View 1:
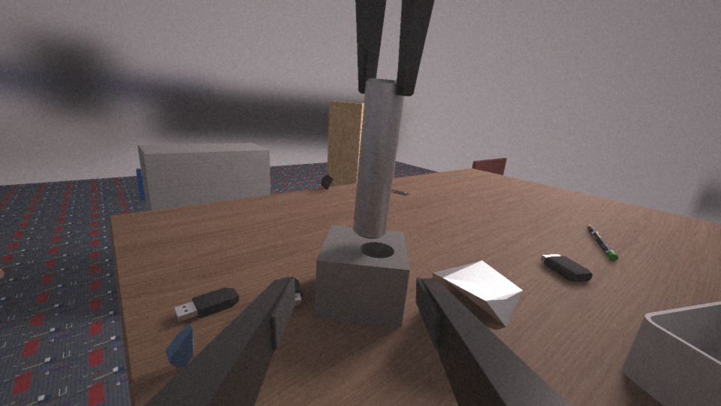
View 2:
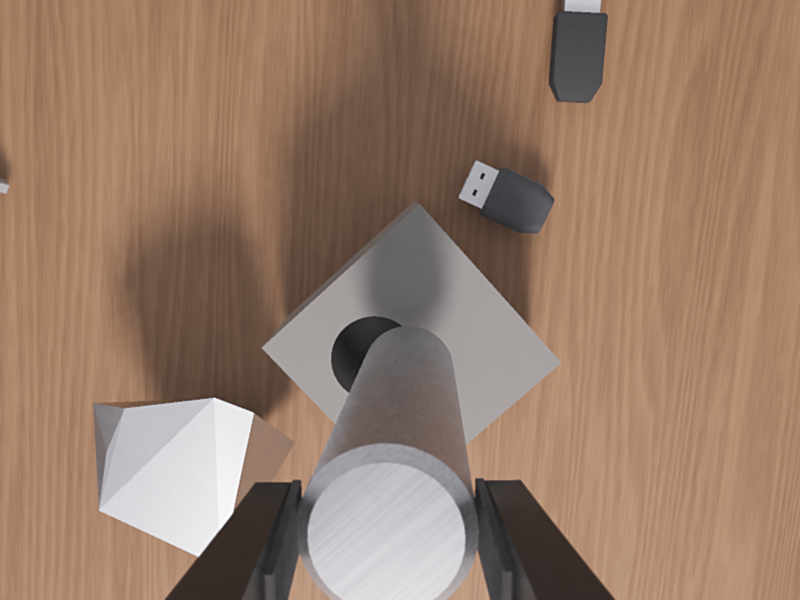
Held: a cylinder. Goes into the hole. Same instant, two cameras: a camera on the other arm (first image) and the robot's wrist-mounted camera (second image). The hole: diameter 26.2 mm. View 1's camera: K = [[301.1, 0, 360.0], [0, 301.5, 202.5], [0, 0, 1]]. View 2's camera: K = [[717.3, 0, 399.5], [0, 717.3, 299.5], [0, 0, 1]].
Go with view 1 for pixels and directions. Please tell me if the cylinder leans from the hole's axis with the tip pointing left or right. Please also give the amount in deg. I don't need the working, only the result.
Left, 1 deg
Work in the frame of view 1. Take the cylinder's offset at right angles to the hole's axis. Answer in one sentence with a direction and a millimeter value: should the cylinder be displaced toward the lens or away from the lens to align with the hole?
It should be displaced 7 mm toward the lens.
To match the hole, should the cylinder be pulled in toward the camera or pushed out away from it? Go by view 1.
Pulled in
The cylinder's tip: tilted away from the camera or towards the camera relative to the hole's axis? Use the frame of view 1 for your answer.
Away
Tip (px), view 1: (369, 231)
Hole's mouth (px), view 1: (377, 249)
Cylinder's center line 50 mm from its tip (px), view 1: (376, 168)
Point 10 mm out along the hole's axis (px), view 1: (378, 237)
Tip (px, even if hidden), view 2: (408, 369)
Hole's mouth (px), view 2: (374, 359)
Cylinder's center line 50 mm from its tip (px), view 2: (402, 418)
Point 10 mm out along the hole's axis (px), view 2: (373, 367)
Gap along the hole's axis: 11 mm
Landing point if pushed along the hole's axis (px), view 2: (407, 360)
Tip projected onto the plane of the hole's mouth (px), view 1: (368, 244)
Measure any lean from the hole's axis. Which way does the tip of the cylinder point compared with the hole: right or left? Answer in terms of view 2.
Right
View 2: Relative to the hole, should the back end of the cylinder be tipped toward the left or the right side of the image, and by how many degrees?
Toward the right side, 3 degrees
